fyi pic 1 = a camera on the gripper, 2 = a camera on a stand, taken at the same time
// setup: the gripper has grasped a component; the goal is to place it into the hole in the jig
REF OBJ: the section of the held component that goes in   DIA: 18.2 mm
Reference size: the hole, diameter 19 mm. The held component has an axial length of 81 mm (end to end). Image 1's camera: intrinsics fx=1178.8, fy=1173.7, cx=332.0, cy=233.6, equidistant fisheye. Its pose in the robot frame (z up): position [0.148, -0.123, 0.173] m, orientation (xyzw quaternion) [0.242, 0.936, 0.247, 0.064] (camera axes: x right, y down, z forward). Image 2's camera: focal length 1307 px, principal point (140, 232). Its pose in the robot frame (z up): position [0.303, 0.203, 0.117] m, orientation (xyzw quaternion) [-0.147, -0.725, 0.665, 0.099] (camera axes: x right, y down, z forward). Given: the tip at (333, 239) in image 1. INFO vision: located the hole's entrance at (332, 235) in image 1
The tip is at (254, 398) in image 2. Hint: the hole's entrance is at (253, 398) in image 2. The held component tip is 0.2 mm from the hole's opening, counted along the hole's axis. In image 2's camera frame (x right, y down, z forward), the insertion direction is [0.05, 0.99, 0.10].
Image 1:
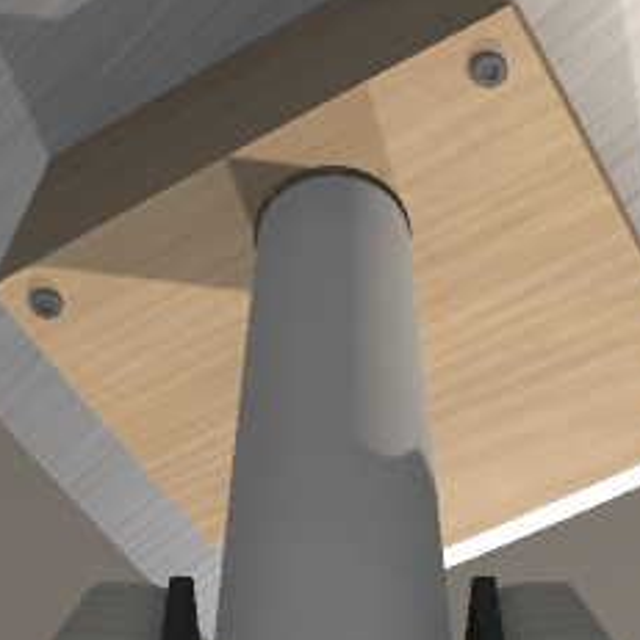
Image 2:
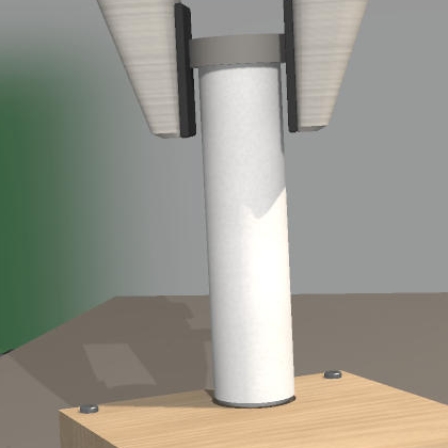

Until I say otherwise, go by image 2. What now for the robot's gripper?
It's lined up and straight, so slide it straight in.
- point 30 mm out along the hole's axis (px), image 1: (332, 385)
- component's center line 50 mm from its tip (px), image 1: (333, 529)
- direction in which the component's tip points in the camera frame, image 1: [0.00, -0.49, 0.87]
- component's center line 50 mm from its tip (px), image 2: (244, 177)
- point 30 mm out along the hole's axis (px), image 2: (247, 267)
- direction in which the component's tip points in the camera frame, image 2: [0.05, 0.99, 0.09]
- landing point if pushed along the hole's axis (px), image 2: (254, 399)
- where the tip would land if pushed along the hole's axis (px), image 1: (333, 238)
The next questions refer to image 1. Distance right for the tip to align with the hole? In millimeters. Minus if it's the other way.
-0.2
